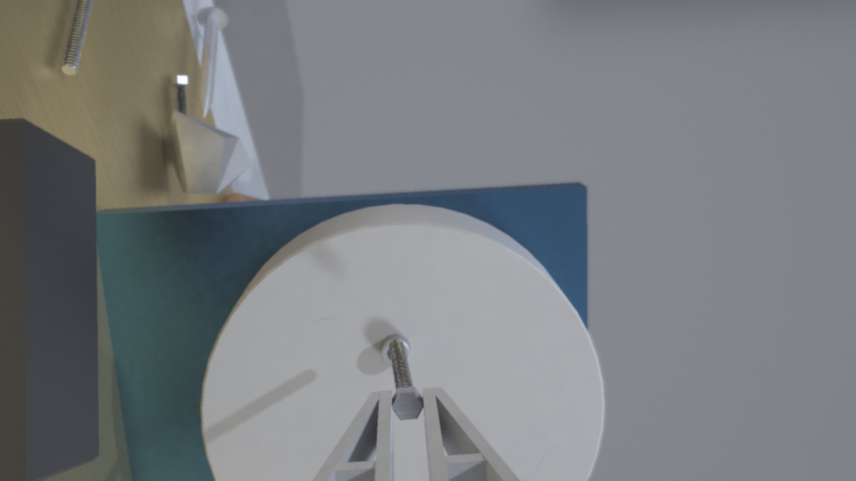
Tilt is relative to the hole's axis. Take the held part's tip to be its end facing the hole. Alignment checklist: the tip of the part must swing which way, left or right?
right
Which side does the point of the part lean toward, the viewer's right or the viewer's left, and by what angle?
The viewer's left, 3°
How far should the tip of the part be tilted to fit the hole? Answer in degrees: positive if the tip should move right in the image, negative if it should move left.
+3°
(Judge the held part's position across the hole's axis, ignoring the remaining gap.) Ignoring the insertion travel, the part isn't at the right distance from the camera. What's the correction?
Move it farther from the camera.
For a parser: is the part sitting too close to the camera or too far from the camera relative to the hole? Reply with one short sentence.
It is too close to the camera.
